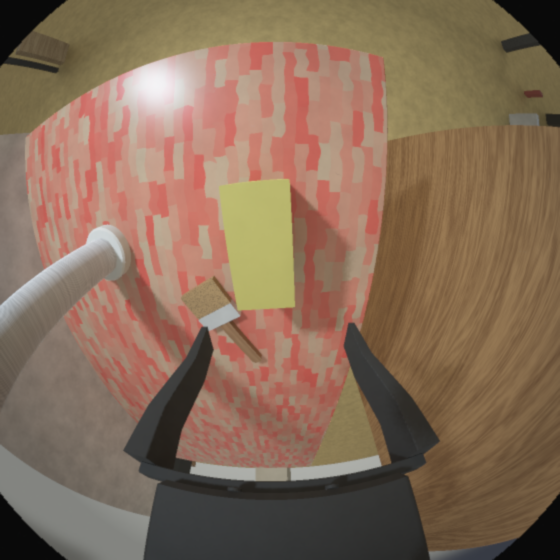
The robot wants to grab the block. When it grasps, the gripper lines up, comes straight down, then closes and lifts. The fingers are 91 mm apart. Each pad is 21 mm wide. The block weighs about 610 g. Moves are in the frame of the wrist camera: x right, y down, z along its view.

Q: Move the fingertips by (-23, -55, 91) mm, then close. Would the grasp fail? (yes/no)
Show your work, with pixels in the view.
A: Open fingertips: (215, 265) and (300, 263)
Their height above the table: 64 mm
Way in: clear.
The fingers overlap it by 27 mm from their tips.
Width at the pads: 59 mm
Once gripped, the pads press on it head-on.
Weight: about 610 g
Center of mass: (262, 237), 23 mm horizontally from the middle of where it's gripped
The pads can hold that.
Answer: no

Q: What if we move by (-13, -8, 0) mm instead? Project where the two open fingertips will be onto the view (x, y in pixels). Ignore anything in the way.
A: (192, 326) and (327, 324)
